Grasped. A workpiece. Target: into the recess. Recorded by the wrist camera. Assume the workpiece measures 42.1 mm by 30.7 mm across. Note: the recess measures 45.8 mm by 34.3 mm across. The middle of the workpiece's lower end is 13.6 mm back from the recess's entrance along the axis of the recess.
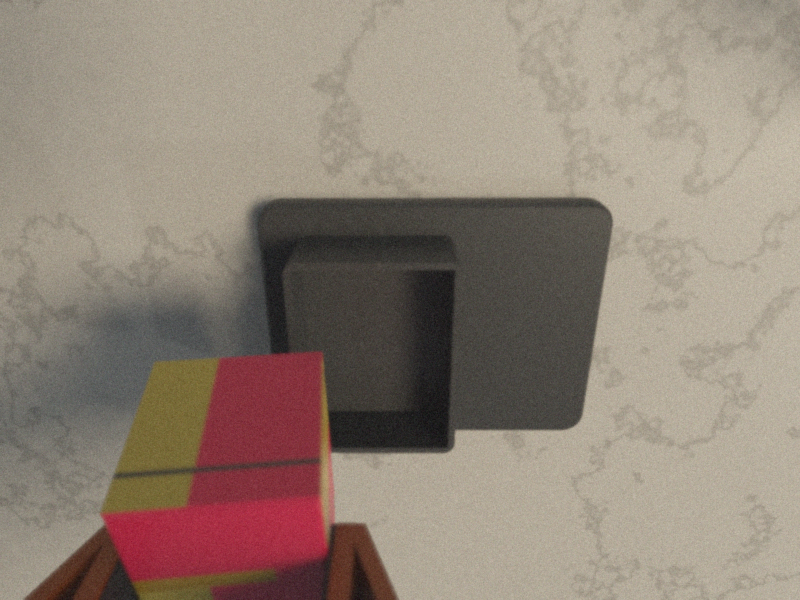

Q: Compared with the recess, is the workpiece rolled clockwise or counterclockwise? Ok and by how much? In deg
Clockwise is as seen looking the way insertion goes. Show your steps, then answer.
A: Across its leading end, its midline runs from [183, 437] to [325, 426]
Matched to the recess, that would run from [183, 437] to [325, 426]
So it's rolled about 0°
Final answer: 0°
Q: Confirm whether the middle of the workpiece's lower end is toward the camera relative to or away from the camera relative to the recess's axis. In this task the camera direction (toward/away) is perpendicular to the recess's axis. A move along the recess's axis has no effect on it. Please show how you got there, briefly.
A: Leading end at [254, 431], recess at [374, 365]
Gap along the axis ≈ 13.6 mm
Pushed straight in, it lands at [268, 395]
Its miss has a component of 50.9 px away from the camera
Scale that way ≈ 3.74 px/mm
Offset = 50.9 / 3.74 = 13.6 mm
Final answer: Away
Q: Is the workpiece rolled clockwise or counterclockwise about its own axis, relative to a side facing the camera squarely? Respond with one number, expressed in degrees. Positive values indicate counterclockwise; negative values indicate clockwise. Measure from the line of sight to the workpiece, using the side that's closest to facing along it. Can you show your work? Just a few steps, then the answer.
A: Across its leading end, its midline runs from [183, 437] to [325, 426]
Square to the camera, that would run from [181, 426] to [324, 437]
So it's rolled about 13° counterclockwise
Final answer: 13
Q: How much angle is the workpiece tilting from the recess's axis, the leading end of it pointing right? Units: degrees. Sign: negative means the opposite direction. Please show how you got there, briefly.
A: Leading end at [254, 431]
30 mm back along its center line: [237, 567]
If it were straight, that would be at [212, 547]
The difference has a component of 27.2 px right
At about 6.19 px/mm, that's 27.2 / 6.19 = 4.4 mm
Its back end leans asin(4.4 / 30) = 8° that way, so its leading end points left
Final answer: -8
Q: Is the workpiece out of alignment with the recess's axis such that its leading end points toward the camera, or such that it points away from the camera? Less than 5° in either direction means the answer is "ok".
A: Toward
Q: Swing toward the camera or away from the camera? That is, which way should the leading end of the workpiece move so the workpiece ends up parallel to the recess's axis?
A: Away
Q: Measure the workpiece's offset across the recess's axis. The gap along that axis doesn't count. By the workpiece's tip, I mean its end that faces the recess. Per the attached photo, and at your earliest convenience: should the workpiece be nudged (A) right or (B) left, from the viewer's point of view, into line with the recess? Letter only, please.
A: A
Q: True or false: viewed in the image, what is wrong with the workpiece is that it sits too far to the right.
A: False
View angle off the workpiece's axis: 47°
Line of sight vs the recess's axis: 31°
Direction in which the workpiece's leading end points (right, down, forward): [-0.10, -0.57, 0.82]
